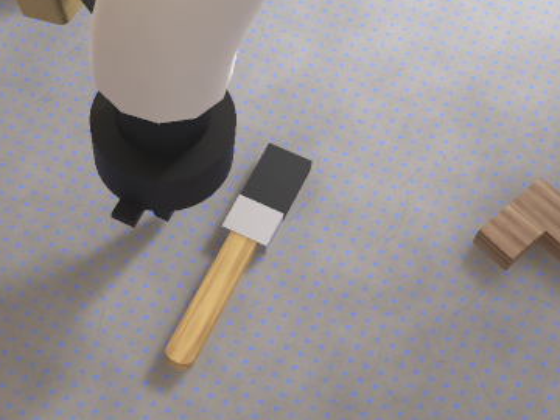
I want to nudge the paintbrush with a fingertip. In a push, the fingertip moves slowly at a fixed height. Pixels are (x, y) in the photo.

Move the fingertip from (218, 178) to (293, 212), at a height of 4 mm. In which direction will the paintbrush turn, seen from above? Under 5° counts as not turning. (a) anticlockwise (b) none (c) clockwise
c
